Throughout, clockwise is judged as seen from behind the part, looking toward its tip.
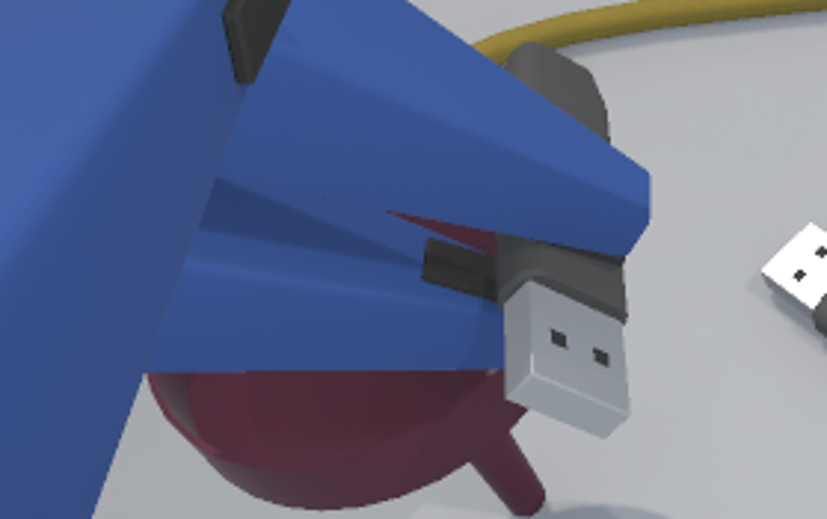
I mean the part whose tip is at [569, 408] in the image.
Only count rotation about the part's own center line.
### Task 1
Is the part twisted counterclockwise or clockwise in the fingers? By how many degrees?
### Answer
Counterclockwise, 12.4 degrees
